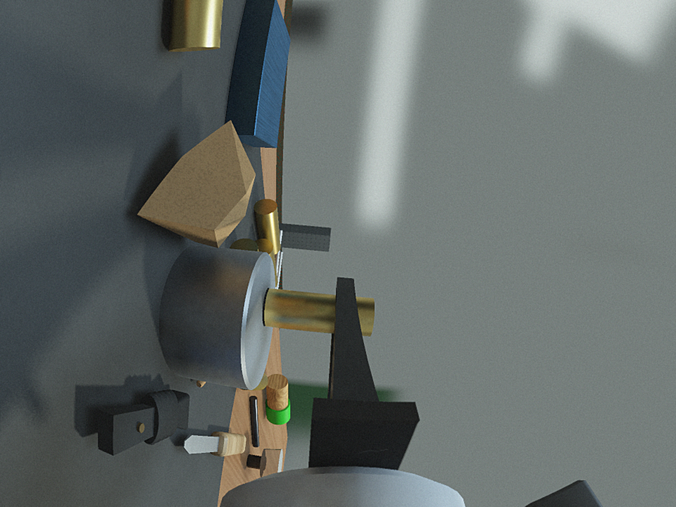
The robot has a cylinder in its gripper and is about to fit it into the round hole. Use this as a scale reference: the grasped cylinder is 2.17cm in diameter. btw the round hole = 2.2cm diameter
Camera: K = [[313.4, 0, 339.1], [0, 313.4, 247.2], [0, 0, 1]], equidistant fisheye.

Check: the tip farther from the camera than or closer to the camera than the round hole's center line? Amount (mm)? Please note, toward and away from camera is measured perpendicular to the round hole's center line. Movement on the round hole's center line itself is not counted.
Unclear from this view: somewhere between 4 mm closer and 9 mm farther. I'd look again from closer, or from another side.

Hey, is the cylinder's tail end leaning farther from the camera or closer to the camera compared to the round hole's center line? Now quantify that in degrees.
0.1° closer

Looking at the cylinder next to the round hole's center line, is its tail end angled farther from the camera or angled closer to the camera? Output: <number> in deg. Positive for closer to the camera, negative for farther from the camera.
0.1

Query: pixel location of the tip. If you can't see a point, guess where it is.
(268, 307)

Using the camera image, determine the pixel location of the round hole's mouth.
(266, 307)

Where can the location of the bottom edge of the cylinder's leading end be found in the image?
(266, 326)

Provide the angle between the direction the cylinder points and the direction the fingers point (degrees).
89.9

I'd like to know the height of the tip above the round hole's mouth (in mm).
1

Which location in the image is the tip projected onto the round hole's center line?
(268, 307)

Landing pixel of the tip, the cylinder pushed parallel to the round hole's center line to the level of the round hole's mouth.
(266, 307)

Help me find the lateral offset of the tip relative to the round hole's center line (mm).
0
